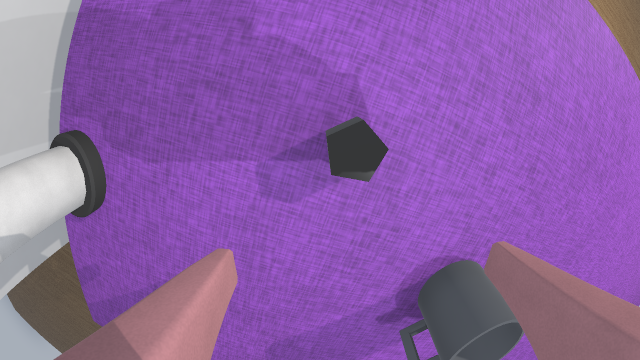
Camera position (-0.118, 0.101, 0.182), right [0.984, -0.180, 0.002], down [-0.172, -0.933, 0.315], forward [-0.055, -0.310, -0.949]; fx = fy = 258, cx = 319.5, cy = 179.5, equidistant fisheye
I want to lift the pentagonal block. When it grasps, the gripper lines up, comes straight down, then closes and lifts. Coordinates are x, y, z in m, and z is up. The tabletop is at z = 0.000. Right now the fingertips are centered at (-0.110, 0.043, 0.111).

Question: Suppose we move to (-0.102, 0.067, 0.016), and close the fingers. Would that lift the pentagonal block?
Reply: Yes.

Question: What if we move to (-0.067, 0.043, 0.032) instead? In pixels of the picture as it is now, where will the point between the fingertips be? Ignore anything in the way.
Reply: (415, 177)

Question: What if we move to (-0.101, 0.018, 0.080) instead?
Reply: (383, 264)

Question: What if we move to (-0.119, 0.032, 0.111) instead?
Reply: (352, 294)

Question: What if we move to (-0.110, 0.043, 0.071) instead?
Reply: (358, 217)

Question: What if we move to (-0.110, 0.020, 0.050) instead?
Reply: (358, 235)

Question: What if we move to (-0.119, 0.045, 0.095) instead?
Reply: (341, 243)

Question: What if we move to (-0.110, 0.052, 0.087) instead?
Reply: (361, 216)

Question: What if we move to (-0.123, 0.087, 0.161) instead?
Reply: (301, 257)
